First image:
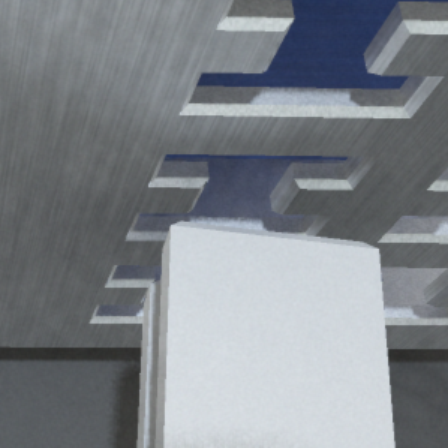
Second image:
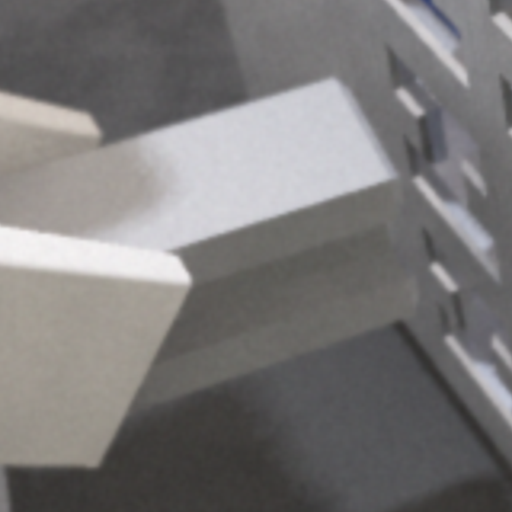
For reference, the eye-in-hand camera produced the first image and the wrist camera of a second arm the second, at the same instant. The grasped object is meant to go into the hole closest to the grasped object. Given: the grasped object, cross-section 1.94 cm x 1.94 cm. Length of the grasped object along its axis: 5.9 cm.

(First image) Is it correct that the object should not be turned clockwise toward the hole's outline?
No
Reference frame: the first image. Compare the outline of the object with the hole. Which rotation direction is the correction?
Clockwise
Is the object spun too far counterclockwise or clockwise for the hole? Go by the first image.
Counterclockwise
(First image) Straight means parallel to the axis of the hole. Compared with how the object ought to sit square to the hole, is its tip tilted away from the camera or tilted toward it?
Away from the camera
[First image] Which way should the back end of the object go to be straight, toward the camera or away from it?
Away from the camera, by 5°.
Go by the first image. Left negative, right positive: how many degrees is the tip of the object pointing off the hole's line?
7°
